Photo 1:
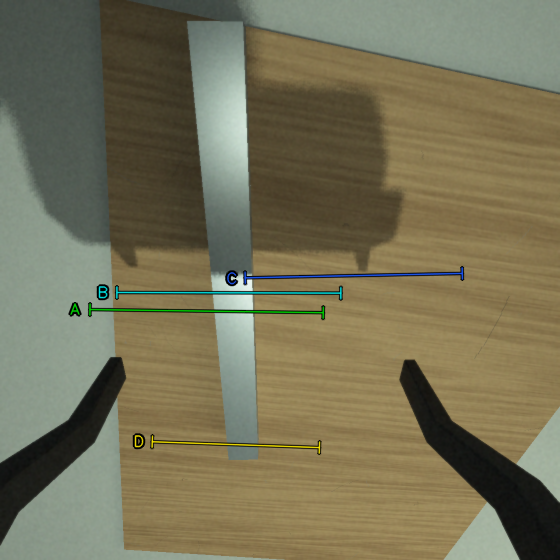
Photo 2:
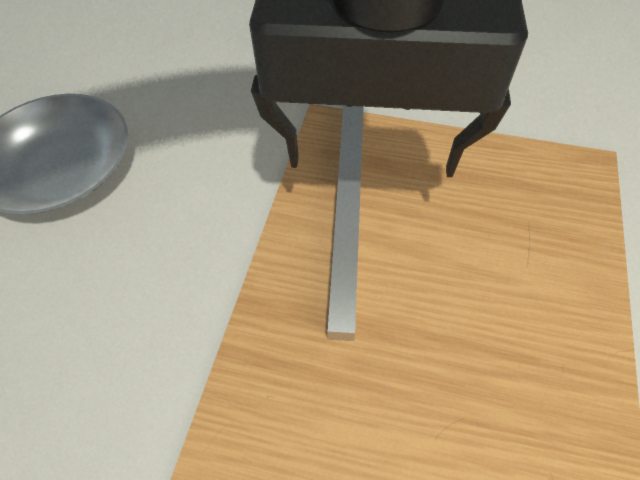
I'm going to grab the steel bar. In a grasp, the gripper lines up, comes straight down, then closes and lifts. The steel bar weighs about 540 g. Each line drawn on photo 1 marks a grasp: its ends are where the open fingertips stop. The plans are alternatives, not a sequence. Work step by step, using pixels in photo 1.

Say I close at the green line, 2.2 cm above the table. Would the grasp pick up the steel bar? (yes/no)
Open fingertips: (89, 309) and (323, 312)
Way in: clear.
Between the pads: nothing. They close 0.6 cm short of it.
Answer: no

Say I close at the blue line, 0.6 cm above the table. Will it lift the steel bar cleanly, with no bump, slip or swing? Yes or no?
Open fingertips: (245, 277) and (462, 273)
Way in: a finger hits the steel bar at (235, 276).
Answer: No

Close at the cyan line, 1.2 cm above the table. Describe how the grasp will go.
Open fingertips: (116, 292) and (340, 293)
Way in: clear.
The fingers overlap it by 0.3 cm from their tips.
Width at the pads: 1.8 cm
Once gripped, the pads press on it head-on.
Weight: about 540 g
Center of mass: (234, 299), 0.7 cm horizontally from the middle of where it's gripped
The pads can hold that.
Answer: It's held firmly, and lifts cleanly.
